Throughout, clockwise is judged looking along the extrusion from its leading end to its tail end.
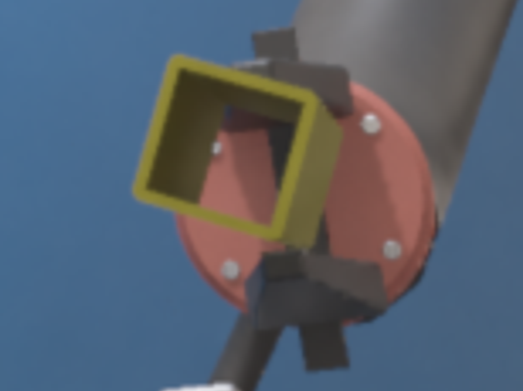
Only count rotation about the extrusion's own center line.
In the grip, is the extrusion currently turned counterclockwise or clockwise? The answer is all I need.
Clockwise
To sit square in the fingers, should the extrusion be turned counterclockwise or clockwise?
Counterclockwise
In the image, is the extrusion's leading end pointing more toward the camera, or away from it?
Toward
